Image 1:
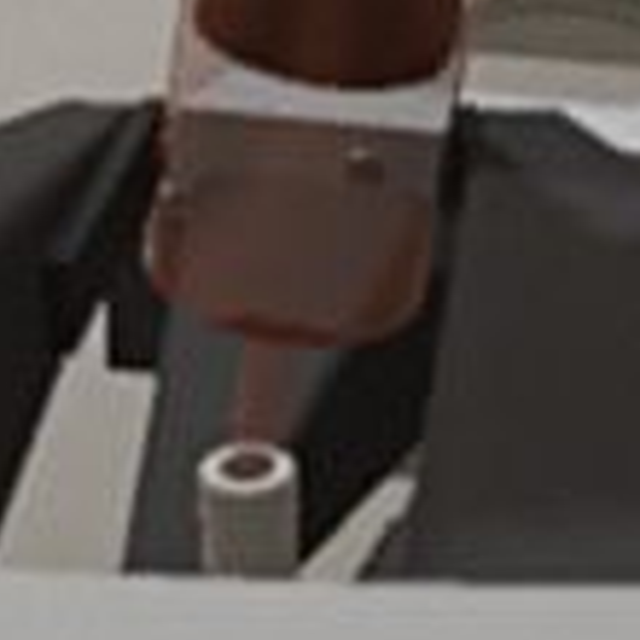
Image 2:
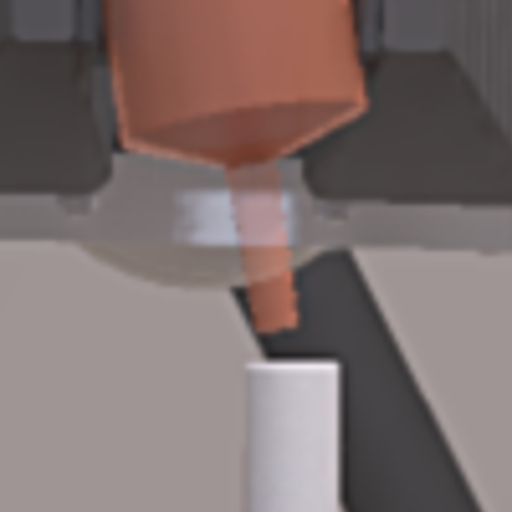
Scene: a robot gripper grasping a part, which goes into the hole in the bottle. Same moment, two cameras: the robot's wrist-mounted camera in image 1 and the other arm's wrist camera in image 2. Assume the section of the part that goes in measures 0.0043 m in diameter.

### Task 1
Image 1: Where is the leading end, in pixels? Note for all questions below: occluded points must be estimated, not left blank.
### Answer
(254, 458)
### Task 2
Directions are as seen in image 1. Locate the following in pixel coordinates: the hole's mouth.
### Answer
(247, 467)
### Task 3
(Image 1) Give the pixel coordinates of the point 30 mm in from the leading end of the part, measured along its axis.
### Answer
(310, 106)
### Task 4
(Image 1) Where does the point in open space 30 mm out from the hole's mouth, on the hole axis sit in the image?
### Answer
(233, 111)
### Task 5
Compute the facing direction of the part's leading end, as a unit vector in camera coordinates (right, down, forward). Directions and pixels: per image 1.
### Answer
[-0.19, 0.89, 0.41]
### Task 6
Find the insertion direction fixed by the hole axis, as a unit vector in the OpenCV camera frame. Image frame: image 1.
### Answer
[-0.02, 0.93, 0.38]
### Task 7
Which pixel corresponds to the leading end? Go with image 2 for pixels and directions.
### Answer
(276, 328)
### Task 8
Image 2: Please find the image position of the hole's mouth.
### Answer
(291, 363)
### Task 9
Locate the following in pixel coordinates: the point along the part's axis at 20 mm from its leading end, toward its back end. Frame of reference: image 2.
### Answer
(238, 87)
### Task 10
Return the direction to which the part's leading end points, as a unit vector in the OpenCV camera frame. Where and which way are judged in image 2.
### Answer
[0.16, 0.98, 0.07]
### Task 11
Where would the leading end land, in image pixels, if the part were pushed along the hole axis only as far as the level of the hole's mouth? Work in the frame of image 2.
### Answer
(276, 363)
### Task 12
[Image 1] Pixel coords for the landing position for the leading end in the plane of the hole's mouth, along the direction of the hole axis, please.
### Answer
(255, 489)
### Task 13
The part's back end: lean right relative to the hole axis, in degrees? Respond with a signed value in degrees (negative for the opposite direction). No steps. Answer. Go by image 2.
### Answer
-10
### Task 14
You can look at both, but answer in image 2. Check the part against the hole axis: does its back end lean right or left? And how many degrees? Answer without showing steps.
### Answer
Left, 10°
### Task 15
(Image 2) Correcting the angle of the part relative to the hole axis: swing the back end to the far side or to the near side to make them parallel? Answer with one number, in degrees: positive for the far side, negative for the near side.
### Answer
-2
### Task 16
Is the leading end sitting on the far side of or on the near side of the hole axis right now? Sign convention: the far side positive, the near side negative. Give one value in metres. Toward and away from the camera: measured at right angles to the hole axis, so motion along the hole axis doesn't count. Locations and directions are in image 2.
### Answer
0.0031
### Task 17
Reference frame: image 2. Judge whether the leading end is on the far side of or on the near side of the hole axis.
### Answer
Far side
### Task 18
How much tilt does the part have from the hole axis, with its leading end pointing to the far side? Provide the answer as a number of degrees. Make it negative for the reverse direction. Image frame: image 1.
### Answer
3
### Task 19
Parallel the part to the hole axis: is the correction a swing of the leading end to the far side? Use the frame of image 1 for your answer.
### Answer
No
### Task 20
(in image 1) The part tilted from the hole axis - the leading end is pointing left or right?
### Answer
Left
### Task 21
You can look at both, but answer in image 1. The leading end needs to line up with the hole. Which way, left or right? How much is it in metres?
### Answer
Left, 0.0006 m
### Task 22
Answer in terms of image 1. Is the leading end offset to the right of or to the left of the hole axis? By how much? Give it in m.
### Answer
Right, 0.0006 m
